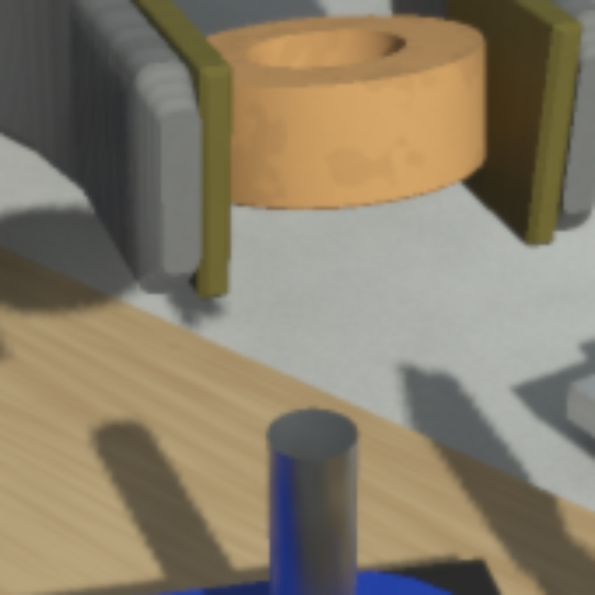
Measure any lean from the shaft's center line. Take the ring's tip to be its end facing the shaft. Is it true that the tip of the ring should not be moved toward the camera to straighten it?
Yes
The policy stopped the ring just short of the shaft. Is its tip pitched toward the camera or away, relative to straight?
Its tip is pitched toward the camera.
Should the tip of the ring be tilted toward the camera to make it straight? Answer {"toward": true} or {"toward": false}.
{"toward": false}
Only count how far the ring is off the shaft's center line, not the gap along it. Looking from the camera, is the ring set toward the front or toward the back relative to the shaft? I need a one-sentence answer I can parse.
It is set toward the back.
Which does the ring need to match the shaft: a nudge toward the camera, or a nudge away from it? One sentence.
It needs a nudge toward the camera.
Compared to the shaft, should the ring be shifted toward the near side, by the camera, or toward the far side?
Toward the near side, 8.4 mm.
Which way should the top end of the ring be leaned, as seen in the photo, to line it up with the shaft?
Right
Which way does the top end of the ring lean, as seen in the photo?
Left
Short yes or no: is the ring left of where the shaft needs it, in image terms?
No
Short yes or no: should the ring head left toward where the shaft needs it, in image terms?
Yes
